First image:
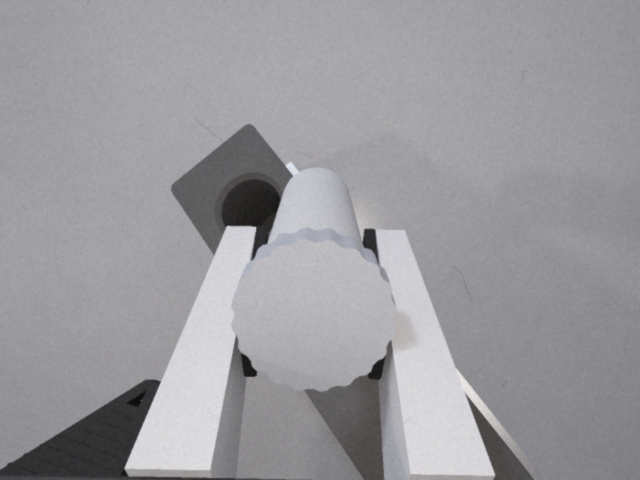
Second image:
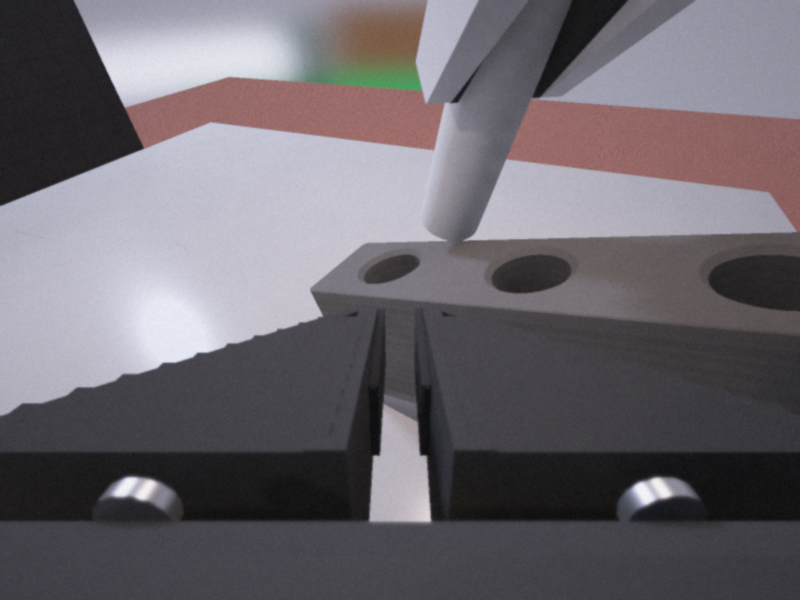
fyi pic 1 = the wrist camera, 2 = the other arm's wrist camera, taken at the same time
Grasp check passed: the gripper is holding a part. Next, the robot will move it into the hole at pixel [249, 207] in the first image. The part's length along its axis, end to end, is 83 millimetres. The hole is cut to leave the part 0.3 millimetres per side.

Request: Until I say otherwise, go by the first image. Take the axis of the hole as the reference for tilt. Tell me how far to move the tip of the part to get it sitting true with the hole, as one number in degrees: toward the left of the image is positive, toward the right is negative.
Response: -12.0°
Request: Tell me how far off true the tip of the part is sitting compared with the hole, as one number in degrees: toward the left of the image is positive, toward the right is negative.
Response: 12.0°
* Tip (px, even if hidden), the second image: (448, 221)
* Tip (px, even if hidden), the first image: (316, 200)
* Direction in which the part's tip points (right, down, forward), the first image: [0.00, -0.29, 0.96]
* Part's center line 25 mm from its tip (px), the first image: (316, 221)
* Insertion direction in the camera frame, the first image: [0.24, 0.25, 0.94]
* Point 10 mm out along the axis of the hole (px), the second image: (380, 239)
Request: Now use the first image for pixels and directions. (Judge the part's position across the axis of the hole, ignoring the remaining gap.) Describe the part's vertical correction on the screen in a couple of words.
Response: Move it up
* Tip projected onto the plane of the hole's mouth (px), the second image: (453, 238)
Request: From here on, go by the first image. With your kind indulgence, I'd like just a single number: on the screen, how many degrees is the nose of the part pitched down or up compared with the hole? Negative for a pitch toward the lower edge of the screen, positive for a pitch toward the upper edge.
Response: +31.7°
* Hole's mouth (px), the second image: (390, 265)
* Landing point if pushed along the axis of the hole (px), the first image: (322, 207)
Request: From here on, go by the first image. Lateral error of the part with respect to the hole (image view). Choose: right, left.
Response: Right
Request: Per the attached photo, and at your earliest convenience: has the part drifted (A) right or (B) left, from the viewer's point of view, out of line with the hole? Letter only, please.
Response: A
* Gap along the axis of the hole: 0.7 cm
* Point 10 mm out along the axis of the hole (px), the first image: (237, 197)
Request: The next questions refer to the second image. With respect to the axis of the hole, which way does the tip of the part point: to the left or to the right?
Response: Left
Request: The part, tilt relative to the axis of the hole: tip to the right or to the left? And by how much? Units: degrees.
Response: Left, 20.5°
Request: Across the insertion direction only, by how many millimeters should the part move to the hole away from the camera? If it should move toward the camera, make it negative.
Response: -5 mm
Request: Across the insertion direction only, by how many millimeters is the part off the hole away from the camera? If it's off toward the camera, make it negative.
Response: +5 mm
